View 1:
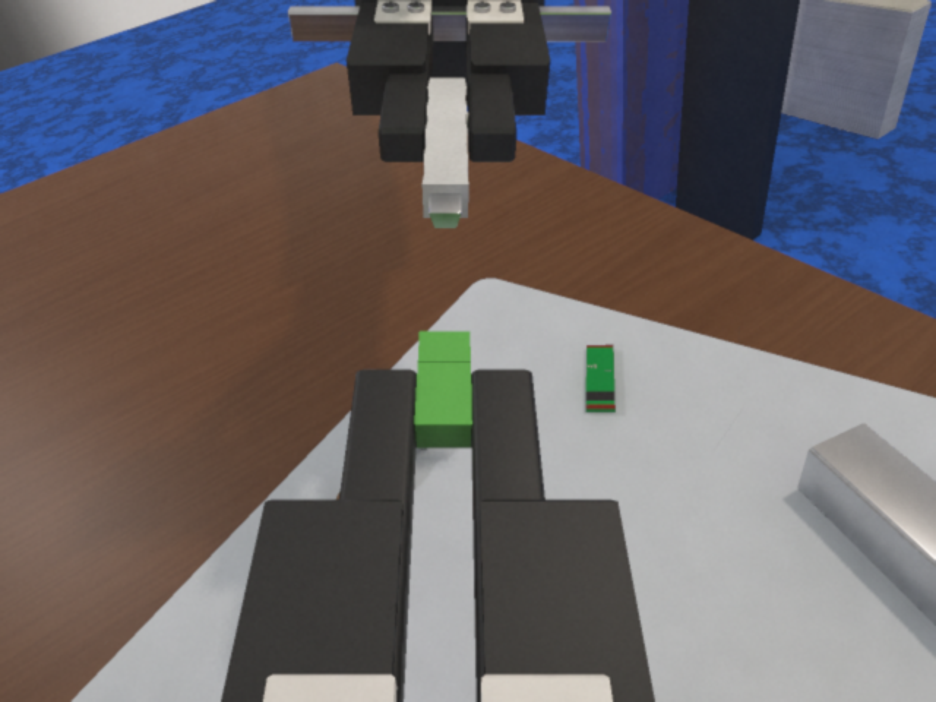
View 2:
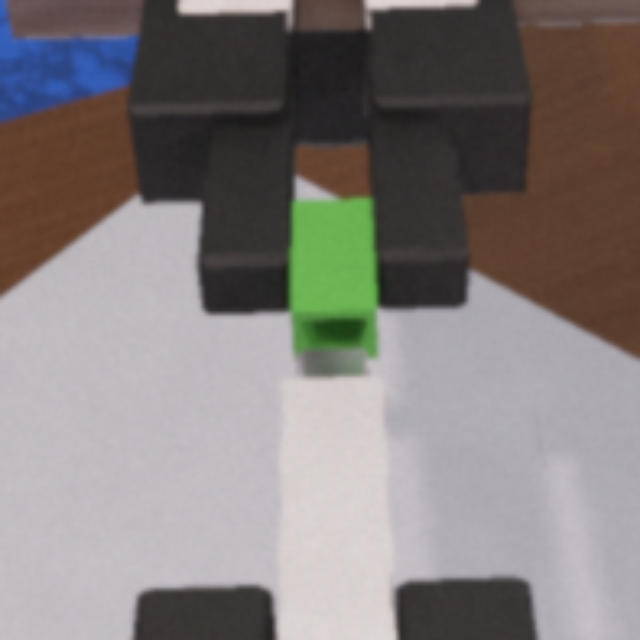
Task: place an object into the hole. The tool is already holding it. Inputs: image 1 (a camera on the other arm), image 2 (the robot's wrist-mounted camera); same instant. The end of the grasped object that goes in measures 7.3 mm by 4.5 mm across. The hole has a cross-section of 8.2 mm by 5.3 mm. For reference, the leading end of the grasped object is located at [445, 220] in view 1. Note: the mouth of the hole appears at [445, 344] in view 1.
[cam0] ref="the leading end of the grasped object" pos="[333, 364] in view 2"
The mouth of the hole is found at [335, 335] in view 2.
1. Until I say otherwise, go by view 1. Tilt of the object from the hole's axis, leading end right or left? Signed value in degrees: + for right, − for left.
0.0
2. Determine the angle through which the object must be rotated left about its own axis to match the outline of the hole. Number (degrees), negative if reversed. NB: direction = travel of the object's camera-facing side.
0.0
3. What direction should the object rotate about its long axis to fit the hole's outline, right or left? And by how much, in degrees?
0.0 degrees
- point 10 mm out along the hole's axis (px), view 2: [335, 389]
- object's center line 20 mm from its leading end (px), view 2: [335, 499]
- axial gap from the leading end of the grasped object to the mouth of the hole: 23.3 mm
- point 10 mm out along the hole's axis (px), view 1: [445, 311]
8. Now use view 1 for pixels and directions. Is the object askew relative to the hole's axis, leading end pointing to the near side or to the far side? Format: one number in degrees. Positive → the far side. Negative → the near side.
-0.2
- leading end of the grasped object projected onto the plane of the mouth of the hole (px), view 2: [330, 235]
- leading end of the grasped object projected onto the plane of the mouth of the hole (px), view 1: [443, 291]
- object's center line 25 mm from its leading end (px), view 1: [446, 159]
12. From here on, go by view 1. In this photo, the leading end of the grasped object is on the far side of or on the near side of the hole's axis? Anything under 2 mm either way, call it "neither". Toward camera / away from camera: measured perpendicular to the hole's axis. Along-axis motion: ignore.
near side
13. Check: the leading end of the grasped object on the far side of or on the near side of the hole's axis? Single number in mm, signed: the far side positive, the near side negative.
-15.1
